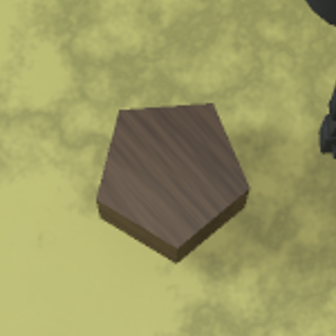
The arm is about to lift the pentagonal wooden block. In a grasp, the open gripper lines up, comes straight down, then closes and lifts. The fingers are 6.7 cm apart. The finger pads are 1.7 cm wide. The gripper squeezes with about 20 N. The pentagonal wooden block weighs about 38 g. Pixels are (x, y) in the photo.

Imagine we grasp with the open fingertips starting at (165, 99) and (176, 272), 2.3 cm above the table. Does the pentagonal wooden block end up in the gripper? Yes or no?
Yes
